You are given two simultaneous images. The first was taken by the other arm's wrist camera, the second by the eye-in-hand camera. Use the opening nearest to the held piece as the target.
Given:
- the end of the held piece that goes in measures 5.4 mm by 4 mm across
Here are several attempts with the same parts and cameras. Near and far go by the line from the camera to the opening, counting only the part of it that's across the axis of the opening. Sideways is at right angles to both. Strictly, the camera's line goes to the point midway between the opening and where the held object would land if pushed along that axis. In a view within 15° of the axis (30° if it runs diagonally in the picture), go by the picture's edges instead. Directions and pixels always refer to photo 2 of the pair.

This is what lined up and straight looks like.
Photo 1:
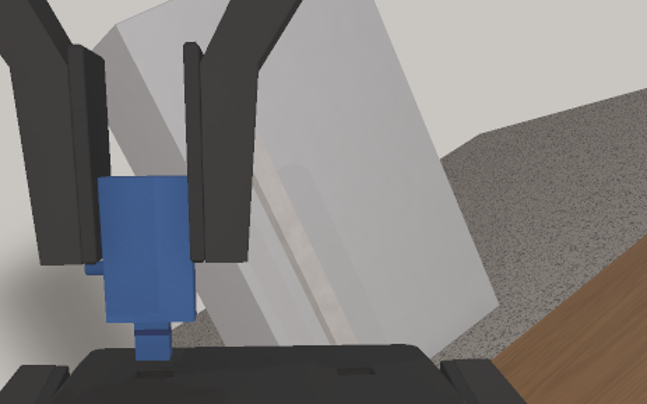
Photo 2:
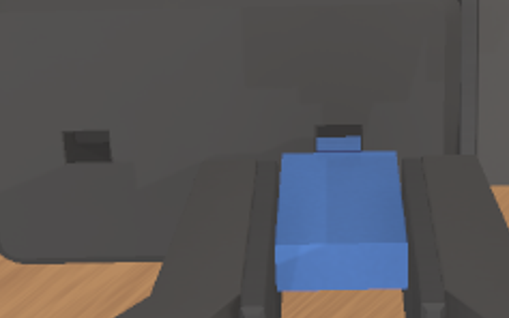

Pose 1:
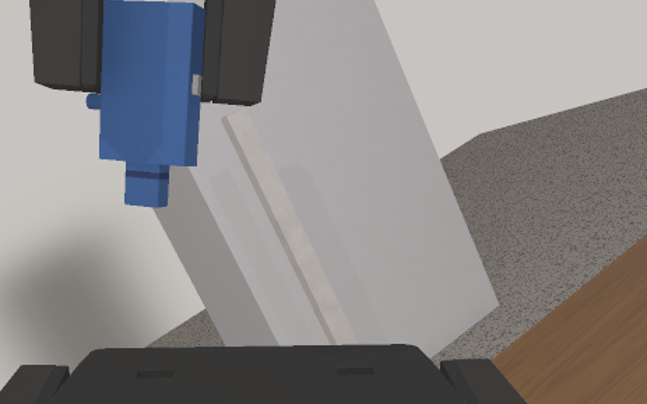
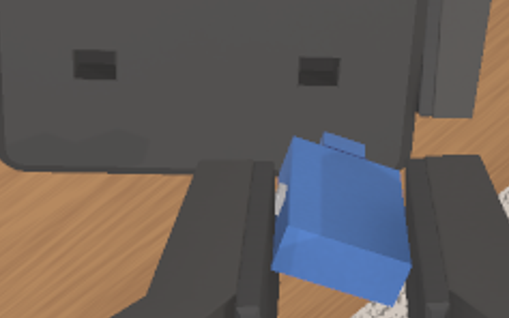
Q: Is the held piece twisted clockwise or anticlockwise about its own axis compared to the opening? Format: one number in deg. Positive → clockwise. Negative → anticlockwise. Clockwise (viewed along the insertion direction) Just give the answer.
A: 16
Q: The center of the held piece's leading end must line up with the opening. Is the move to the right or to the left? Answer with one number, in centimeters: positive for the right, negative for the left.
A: 0.0
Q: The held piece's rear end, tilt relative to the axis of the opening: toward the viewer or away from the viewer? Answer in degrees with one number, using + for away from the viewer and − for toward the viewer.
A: -2
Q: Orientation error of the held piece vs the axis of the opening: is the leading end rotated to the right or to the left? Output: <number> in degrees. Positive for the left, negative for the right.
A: -5
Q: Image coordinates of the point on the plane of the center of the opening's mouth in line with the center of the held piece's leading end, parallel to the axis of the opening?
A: (319, 72)

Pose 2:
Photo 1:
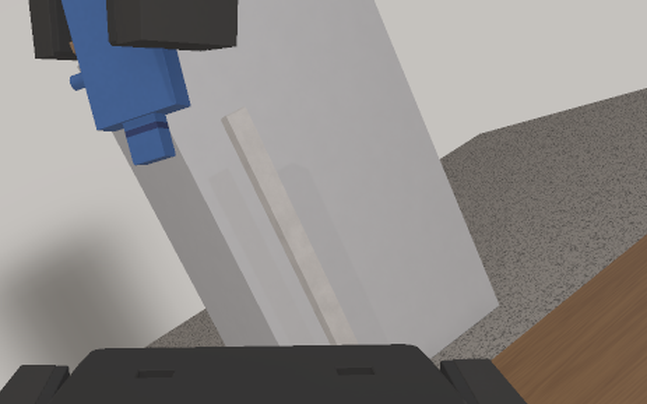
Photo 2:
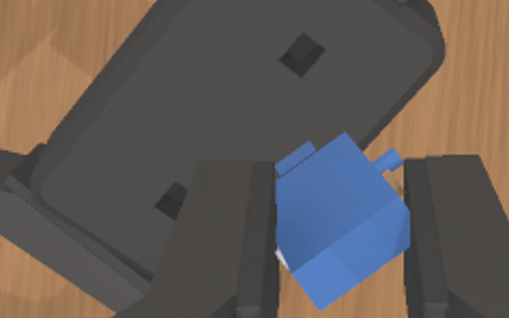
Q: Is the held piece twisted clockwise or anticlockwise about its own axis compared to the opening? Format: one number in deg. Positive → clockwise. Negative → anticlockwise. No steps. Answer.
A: 18
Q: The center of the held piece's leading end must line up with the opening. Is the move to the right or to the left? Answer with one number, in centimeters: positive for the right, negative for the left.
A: 0.0
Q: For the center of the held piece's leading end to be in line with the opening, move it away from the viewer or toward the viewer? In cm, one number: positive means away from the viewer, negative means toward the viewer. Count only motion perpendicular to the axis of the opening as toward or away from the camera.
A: -0.2
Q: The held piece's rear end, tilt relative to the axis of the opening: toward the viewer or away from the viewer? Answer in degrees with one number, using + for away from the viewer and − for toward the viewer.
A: -7
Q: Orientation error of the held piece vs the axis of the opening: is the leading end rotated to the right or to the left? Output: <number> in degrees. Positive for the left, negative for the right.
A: 13
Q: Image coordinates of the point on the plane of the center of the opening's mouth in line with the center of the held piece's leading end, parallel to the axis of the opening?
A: (300, 66)

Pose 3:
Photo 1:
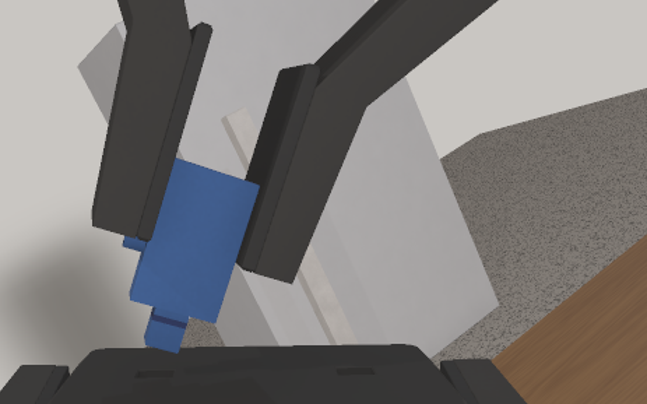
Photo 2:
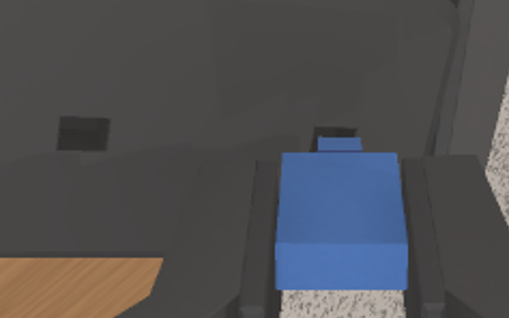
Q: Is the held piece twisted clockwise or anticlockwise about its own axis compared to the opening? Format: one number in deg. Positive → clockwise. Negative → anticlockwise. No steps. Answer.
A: -11
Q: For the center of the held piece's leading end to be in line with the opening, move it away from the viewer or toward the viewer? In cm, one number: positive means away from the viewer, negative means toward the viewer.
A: 0.2
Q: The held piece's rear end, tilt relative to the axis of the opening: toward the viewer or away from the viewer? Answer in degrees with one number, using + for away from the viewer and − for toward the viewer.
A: -12
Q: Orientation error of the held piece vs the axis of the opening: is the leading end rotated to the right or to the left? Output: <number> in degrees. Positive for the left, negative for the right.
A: -14
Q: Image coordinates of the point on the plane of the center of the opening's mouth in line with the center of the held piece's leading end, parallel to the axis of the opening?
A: (326, 134)

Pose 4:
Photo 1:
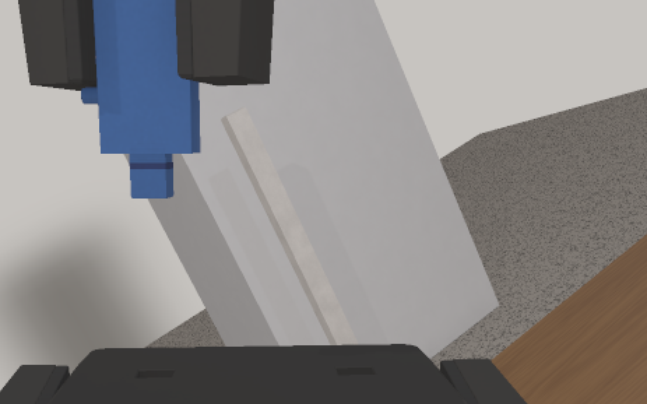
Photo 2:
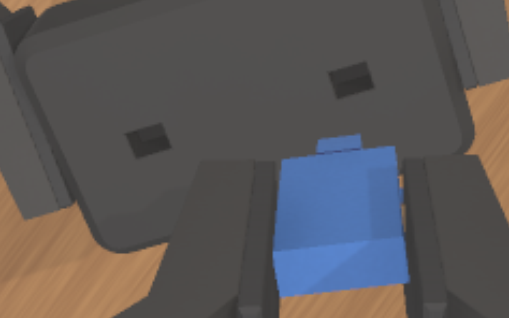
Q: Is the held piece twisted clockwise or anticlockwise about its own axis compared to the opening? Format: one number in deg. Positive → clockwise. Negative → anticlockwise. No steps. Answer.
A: 10
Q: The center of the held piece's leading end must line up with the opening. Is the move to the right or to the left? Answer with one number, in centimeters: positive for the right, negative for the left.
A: 0.2
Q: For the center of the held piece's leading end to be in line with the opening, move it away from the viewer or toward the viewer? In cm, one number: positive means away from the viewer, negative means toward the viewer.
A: 0.2
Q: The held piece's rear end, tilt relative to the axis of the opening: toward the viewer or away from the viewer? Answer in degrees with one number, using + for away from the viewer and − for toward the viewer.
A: 0
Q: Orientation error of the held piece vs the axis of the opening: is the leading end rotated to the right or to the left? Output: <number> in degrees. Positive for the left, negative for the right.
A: -1
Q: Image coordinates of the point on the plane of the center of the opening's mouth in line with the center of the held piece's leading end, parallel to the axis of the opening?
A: (339, 70)

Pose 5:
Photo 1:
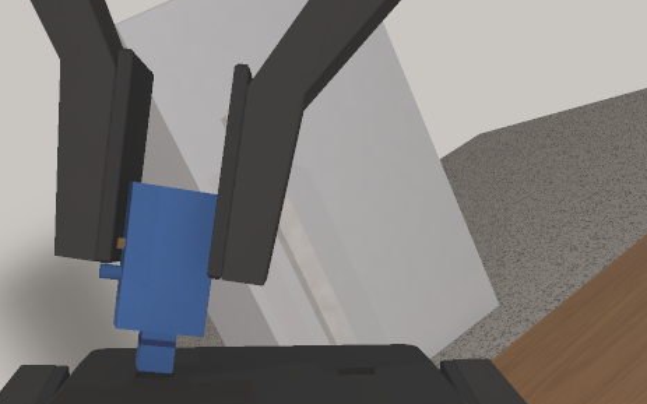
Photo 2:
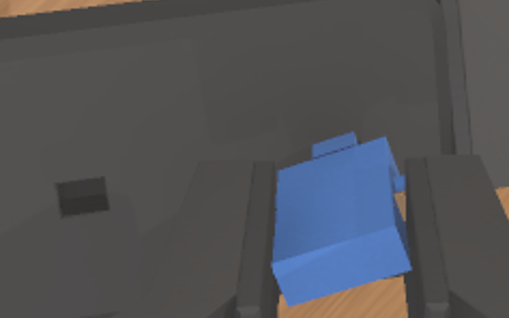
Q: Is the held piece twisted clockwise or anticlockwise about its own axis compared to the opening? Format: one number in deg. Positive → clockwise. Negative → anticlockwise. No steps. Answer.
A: -14
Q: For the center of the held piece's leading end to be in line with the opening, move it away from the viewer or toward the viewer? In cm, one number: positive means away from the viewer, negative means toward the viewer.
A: 0.2
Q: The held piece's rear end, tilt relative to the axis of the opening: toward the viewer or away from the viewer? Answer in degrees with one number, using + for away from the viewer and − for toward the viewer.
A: 2
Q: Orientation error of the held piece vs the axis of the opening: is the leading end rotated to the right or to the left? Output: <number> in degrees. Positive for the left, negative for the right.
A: -10
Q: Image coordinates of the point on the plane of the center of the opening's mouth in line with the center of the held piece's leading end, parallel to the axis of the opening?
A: (337, 147)
